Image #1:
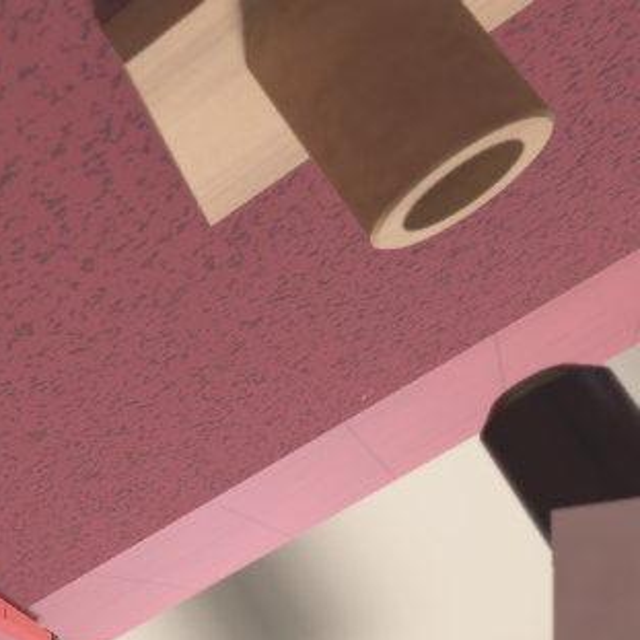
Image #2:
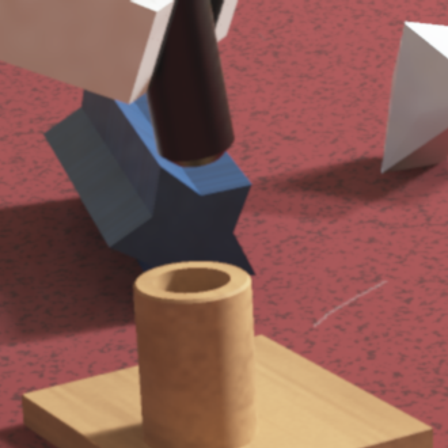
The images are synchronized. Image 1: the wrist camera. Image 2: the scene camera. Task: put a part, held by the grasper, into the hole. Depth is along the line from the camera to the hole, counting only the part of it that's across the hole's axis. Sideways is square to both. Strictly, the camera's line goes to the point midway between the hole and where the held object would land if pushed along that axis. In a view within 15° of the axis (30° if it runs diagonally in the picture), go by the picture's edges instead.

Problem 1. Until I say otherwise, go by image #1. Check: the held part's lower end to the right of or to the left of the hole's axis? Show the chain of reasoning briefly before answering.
Leading end at [532, 389], hole at [462, 187]
Gap along the axis ≈ 17.8 mm
Pushed straight in, it lands at [408, 219]
Its miss has a component of 62.5 px to the left
Scale that way ≈ 14.38 px/mm
Offset = 62.5 / 14.38 = 4.3 mm
So: left
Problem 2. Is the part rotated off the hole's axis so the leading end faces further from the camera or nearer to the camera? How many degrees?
10° further
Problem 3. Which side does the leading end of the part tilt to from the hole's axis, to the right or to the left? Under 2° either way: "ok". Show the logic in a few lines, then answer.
Leading end at [532, 389]
10 mm back along its center line: [603, 493]
If it were straight, that would be at [608, 494]
The difference has a component of 3.4 px to the left
At about 15.68 px/mm, that's 3.4 / 15.68 = 0.2 mm
Its tail end leans asin(0.2 / 10) = 1° that way, so its leading end points to the right
So: ok
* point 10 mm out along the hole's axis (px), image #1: [533, 280]
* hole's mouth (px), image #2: [191, 280]
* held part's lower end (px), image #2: [198, 156]
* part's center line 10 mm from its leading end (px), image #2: [184, 83]
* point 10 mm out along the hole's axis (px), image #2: [187, 206]
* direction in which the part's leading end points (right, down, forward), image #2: [0.18, 0.86, 0.48]
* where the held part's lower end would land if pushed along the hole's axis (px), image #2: [205, 290]
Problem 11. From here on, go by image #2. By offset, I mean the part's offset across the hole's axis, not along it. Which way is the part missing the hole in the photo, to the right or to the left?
It's missing it to the right.
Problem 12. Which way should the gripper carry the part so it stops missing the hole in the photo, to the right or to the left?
It should carry it to the left.
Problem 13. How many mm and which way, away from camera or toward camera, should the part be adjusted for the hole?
4.2 mm away from the camera.
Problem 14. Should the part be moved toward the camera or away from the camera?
away from the camera
